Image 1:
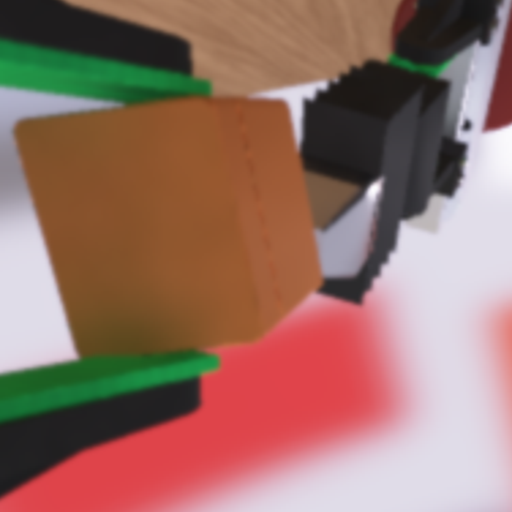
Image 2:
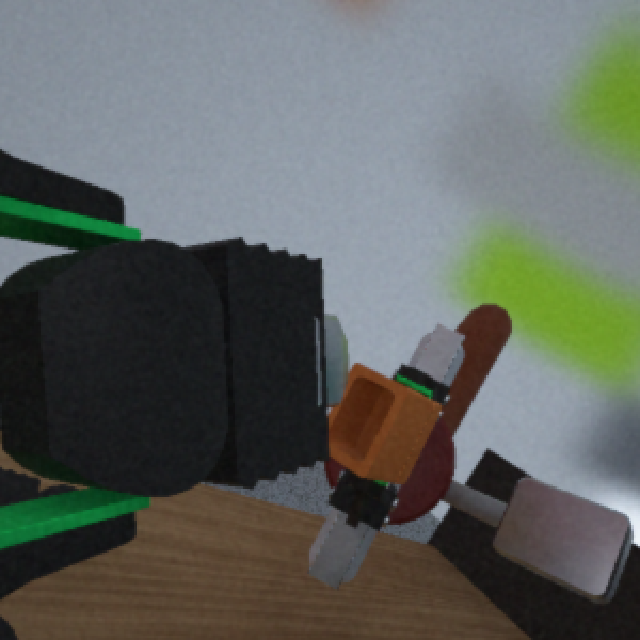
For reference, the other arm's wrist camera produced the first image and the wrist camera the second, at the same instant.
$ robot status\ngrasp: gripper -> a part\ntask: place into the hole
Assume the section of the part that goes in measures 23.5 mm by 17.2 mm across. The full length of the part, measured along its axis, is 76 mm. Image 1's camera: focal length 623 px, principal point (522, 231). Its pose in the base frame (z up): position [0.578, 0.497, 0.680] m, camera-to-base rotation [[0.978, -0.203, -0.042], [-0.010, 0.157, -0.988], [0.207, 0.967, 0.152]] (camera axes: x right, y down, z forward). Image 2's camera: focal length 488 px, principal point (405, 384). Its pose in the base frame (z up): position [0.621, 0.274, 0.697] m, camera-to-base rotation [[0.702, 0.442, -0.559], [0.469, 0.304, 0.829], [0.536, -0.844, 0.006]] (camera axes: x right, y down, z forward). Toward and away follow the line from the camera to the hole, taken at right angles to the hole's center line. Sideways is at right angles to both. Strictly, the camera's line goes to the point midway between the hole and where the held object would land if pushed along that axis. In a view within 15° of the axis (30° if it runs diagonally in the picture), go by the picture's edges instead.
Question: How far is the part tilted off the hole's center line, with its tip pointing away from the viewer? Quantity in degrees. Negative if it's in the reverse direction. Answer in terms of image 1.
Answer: 16
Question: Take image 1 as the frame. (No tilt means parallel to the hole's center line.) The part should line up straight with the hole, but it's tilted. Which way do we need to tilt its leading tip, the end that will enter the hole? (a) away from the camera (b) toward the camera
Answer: b
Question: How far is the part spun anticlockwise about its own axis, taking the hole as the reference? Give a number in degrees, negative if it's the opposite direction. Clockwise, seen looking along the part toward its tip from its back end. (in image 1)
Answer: 22
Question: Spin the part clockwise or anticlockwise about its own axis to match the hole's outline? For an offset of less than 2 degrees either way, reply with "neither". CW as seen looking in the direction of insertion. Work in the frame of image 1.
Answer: Clockwise
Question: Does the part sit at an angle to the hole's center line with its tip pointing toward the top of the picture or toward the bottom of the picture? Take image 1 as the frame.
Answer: Down
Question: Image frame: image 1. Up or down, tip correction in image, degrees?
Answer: Up 12°
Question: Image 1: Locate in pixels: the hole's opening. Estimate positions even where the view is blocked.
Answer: (231, 204)
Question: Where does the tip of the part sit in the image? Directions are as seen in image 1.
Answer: (301, 249)
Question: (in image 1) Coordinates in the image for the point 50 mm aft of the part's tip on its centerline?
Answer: (385, 153)
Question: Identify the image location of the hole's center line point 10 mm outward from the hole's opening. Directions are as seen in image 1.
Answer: (257, 194)
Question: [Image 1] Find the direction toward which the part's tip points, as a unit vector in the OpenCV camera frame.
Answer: [-0.14, 0.49, -0.86]
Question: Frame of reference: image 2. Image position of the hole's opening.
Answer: (359, 417)
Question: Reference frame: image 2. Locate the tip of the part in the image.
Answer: (335, 360)
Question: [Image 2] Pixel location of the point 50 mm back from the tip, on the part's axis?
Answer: (179, 367)
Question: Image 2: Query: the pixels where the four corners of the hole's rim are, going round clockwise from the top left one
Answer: (357, 373), (397, 394), (361, 464), (323, 439)
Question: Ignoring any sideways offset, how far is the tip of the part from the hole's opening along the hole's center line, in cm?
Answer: 2.27 cm
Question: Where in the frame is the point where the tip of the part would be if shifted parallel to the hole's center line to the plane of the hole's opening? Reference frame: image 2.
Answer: (379, 381)
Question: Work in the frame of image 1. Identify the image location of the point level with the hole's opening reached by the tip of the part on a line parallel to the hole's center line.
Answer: (253, 281)
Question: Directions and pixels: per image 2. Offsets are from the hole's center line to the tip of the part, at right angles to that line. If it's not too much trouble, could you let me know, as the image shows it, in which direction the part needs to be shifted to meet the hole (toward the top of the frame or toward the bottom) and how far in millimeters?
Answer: Toward the bottom of the frame, 12.9 mm
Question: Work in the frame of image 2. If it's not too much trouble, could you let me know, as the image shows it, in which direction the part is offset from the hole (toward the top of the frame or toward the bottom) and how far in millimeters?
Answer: Toward the top of the frame, 12.9 mm
